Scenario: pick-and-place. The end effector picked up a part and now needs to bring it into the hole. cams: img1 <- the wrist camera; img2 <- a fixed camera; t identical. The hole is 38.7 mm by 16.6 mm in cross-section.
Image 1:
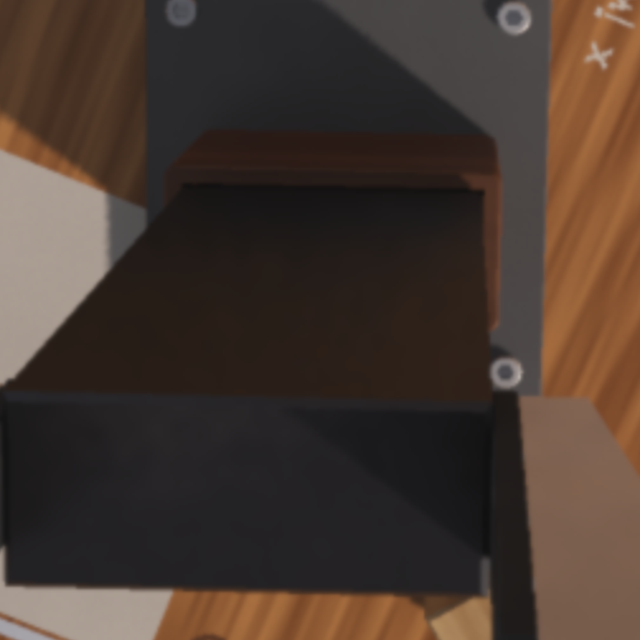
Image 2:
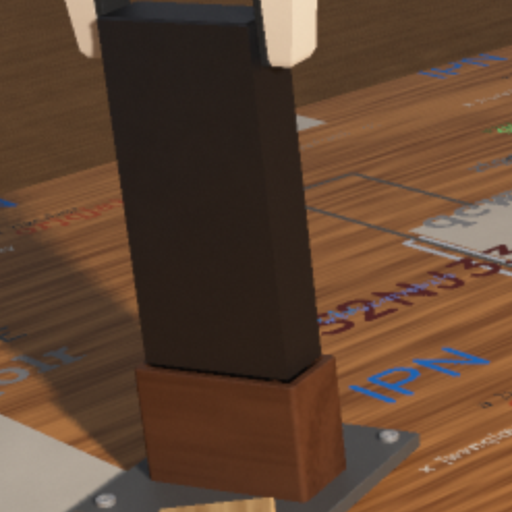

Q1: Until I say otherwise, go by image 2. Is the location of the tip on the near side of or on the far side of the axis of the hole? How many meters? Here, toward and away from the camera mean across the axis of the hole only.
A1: 0.000 m
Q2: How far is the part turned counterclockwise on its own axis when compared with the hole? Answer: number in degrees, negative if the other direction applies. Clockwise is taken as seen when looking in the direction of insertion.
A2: 0
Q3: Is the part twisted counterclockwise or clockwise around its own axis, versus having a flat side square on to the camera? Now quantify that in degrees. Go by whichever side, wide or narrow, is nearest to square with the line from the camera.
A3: Clockwise, 33°
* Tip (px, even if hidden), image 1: (331, 250)
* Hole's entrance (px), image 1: (331, 249)
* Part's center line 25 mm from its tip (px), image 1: (313, 302)
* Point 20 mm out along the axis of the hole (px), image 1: (318, 289)
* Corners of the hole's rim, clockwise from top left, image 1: (181, 182), (484, 188), (481, 315), (181, 309)
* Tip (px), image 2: (234, 361)
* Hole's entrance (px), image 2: (234, 361)
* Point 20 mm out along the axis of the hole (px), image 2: (224, 280)
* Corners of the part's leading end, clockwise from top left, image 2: (149, 364), (183, 342), (318, 357), (287, 381)
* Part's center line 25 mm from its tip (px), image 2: (221, 259)
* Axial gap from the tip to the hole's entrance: 0.000 m
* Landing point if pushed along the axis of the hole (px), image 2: (234, 361)
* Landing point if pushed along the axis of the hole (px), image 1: (331, 250)
